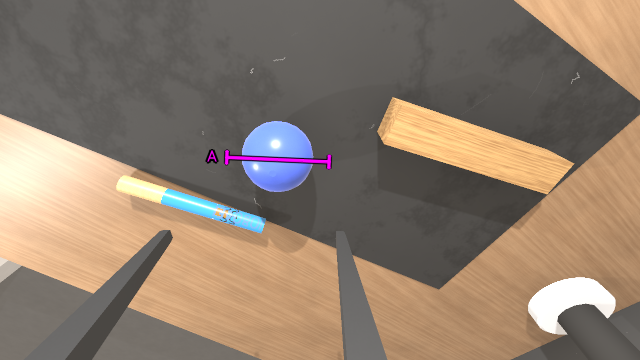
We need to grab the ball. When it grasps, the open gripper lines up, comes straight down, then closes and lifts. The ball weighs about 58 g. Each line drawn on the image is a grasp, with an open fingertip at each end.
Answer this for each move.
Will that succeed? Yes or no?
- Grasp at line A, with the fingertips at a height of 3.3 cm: Yes
